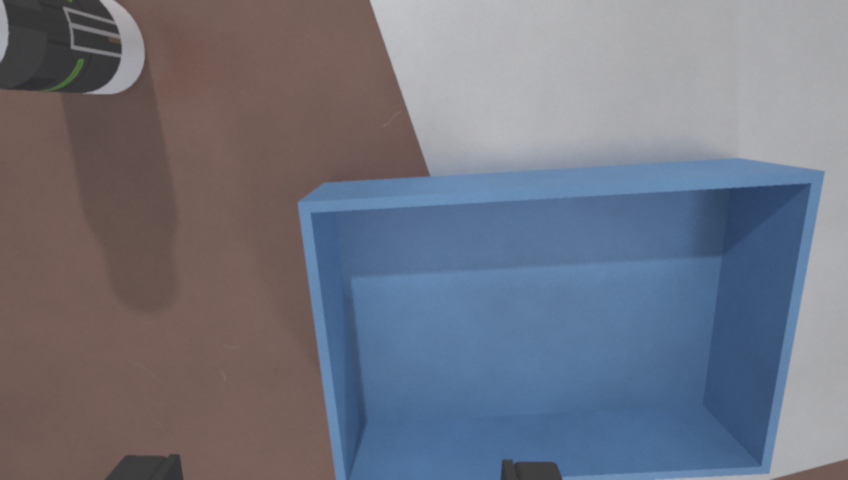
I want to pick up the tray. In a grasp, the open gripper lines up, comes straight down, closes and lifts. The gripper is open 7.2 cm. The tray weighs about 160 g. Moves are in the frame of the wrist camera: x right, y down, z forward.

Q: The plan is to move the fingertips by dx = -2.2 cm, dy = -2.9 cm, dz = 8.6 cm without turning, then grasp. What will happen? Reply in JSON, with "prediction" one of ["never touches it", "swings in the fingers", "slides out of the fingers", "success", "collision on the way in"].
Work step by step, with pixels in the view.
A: Open fingertips: (239, 298) and (412, 301)
Their height above the table: 2.7 cm
Way in: clear.
The fingers overlap it by 1.8 cm from their tips.
Width at the pads: 0.4 cm
Once gripped, the pads press on it head-on.
Weight: about 160 g
Center of mass: (536, 317), 9.3 cm horizontally from the middle of where it's gripped
The pads can hold that.
Answer: {"prediction": "success"}
